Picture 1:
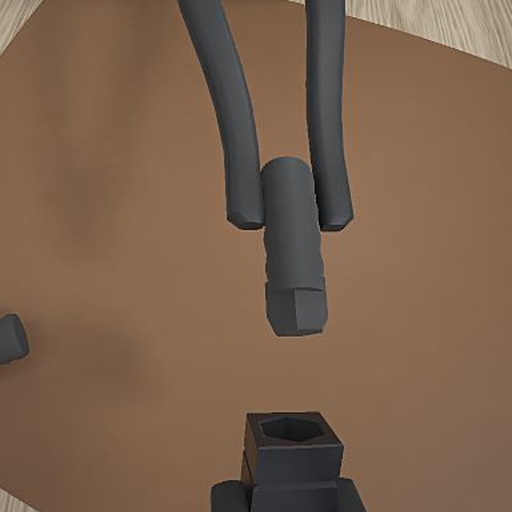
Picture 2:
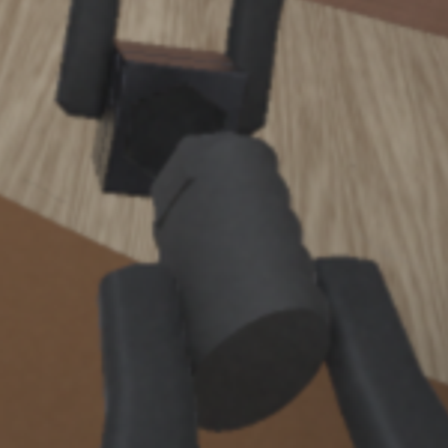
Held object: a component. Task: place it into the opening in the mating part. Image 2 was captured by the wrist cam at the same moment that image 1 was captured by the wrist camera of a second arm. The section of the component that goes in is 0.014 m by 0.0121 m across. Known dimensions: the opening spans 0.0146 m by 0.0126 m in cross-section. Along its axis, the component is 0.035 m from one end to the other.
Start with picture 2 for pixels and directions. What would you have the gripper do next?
Swing the component's tail end 21° up in the image, pivoting on its tip. Turn it 17° counterclockwise, as seen from its tail end. Shift the component 0.1 cm left and 0.1 cm down in the image. Then push it straight in.
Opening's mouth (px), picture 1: (292, 427)
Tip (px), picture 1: (299, 333)
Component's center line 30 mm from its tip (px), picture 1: (288, 196)
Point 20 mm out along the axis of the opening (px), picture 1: (300, 337)
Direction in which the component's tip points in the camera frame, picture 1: [-0.01, 0.91, -0.42]
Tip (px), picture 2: (207, 166)
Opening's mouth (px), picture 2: (176, 135)
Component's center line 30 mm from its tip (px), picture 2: (248, 336)
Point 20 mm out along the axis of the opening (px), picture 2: (199, 170)
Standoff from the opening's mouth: 2.1 cm
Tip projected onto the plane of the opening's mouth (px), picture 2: (181, 130)
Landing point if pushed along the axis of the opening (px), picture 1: (290, 429)
